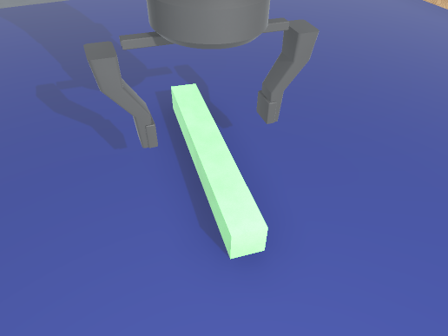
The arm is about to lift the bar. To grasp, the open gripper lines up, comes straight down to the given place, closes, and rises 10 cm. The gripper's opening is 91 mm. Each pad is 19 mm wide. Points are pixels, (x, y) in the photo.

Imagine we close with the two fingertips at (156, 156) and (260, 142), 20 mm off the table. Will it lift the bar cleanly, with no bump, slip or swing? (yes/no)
yes
